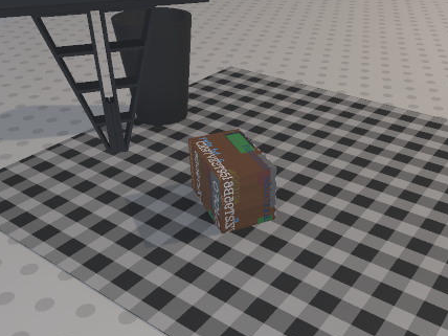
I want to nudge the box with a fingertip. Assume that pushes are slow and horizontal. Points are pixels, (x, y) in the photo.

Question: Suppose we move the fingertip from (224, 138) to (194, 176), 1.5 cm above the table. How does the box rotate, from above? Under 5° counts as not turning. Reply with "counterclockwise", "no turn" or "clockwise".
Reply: counterclockwise

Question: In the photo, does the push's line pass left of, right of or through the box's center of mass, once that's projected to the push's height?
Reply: Left of it

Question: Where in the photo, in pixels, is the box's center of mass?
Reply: (230, 178)

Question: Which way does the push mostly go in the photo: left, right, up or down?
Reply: down
